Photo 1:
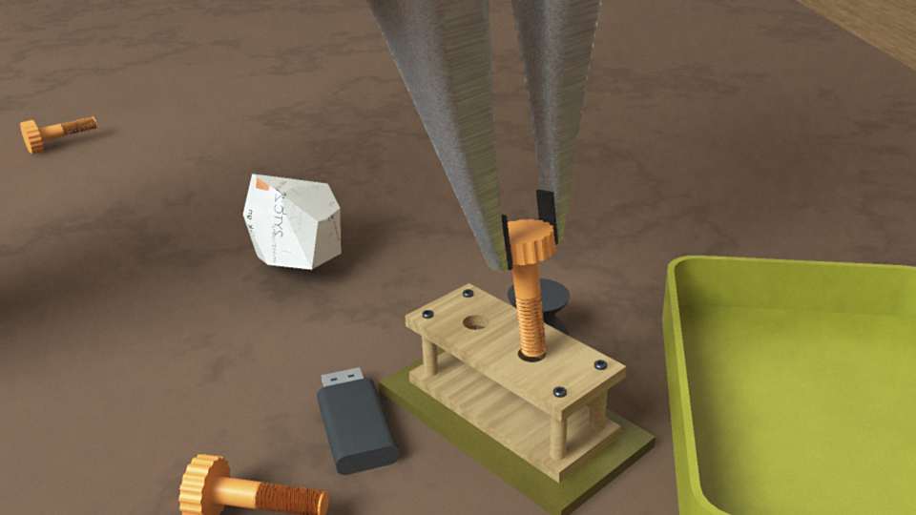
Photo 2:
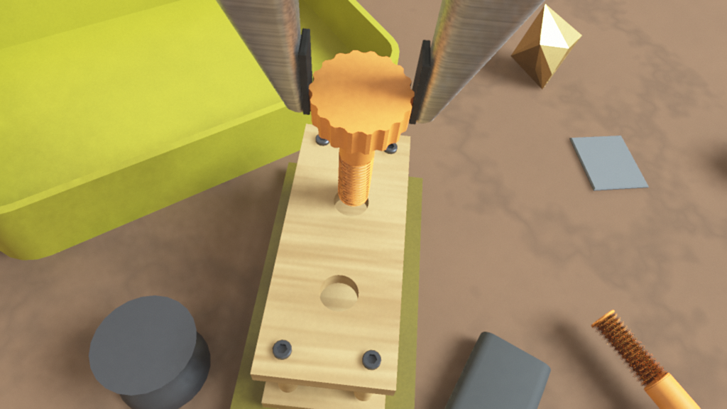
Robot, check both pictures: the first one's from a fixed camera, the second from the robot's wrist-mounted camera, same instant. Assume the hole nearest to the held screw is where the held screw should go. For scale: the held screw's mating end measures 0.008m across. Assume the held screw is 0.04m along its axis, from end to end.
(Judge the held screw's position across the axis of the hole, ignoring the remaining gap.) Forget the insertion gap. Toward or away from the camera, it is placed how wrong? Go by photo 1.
Too much toward the camera
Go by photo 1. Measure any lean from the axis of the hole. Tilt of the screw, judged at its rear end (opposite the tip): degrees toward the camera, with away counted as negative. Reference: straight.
-6°
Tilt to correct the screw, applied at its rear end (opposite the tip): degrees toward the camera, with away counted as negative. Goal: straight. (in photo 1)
6°
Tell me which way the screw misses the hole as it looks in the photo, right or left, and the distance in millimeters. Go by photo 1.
Right, 1 millimeter
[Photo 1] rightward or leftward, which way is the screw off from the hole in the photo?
rightward
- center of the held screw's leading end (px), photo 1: [534, 350]
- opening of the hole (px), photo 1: [531, 353]
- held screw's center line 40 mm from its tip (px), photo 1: [521, 232]
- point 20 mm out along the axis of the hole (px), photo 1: [532, 300]
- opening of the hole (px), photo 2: [351, 201]
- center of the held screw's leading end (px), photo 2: [353, 193]
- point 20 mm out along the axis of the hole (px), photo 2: [355, 150]
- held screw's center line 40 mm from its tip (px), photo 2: [361, 92]
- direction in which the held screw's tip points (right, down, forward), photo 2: [-0.07, 0.45, 0.89]
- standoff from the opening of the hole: 2 mm
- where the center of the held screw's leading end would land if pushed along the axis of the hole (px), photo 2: [352, 197]
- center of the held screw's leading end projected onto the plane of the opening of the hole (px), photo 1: [534, 355]
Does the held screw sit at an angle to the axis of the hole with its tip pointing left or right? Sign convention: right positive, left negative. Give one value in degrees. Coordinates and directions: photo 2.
0
